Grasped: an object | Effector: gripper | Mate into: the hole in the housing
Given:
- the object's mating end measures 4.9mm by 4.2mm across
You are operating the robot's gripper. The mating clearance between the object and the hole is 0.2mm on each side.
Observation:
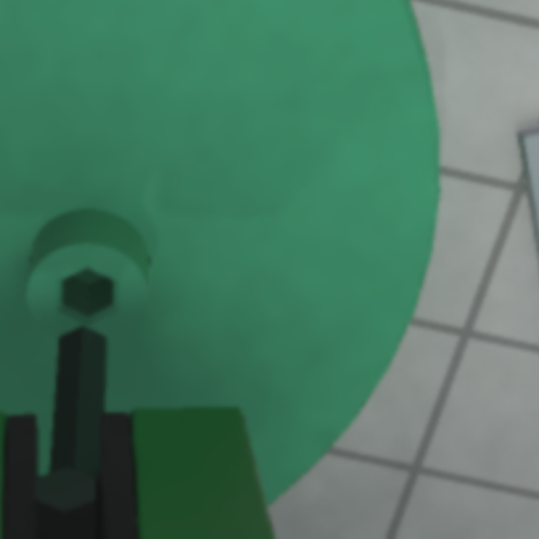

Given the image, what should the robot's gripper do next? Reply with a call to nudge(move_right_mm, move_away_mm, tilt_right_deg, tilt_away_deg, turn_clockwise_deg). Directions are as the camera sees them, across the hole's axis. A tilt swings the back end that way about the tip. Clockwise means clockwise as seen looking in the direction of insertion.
nudge(0.2, 0.0, 0, 0, 0)
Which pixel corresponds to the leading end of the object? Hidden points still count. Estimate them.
(83, 346)
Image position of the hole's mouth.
(87, 295)
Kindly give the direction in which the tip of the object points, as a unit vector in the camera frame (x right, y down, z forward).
[0.05, -0.39, 0.92]
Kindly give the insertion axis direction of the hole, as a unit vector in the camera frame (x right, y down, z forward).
[0.04, -0.40, 0.92]
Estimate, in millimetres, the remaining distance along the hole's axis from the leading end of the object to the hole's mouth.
8 mm
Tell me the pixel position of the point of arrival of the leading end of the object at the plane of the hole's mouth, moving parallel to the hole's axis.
(85, 295)
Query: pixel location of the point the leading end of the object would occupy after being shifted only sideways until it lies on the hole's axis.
(85, 346)
